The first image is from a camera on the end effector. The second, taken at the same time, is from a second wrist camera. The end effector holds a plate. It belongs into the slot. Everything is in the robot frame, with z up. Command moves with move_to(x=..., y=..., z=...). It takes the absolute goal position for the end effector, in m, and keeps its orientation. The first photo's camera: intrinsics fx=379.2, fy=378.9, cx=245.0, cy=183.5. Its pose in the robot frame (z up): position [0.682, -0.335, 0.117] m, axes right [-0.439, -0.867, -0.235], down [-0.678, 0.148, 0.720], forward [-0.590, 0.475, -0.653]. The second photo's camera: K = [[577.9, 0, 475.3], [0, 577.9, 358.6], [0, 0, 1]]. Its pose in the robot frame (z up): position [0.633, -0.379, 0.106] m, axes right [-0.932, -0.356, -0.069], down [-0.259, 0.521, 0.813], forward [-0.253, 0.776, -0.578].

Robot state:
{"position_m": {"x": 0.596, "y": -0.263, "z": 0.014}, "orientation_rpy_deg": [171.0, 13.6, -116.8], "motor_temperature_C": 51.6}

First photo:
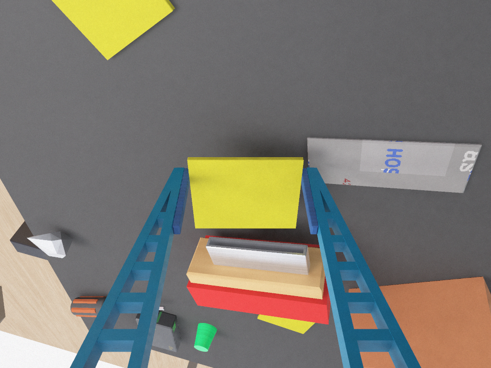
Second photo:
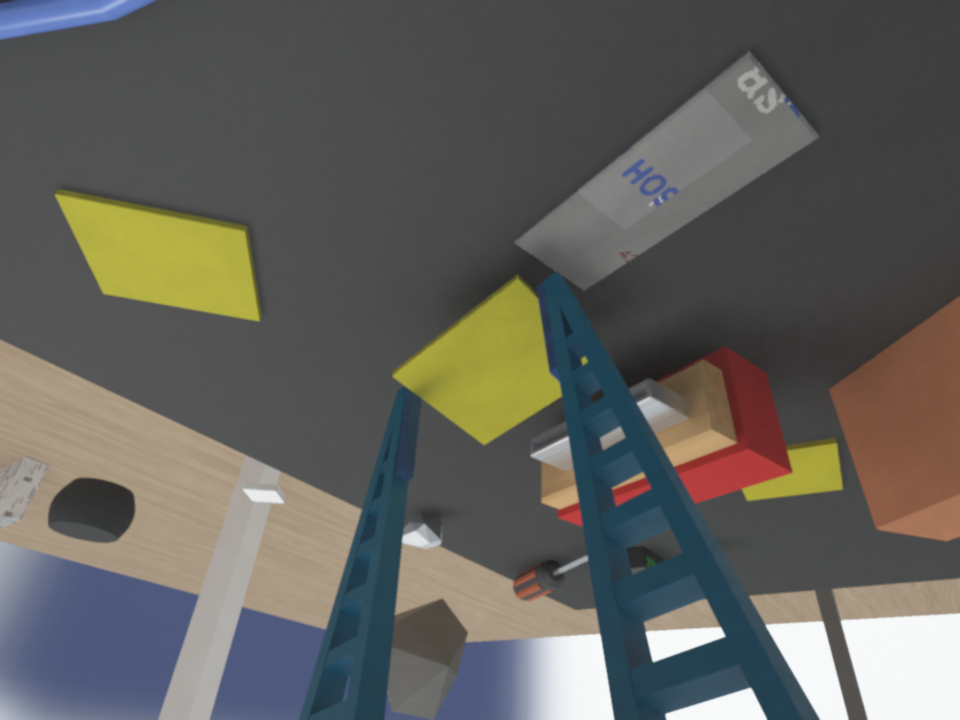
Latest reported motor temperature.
51.6 C

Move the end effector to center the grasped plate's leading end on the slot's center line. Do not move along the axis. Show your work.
Now at {"x": 0.596, "y": -0.263, "z": 0.014}
Move by {"x": 0.000, "y": -0.001, "z": -0.001}
x: 0.596 + 0.000 = 0.596
y: -0.263 - 0.001 = -0.264
z: 0.014 - 0.001 = 0.013
=> move_to(x=0.596, y=-0.264, z=0.013)

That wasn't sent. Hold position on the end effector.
move_to(x=0.596, y=-0.263, z=0.014)
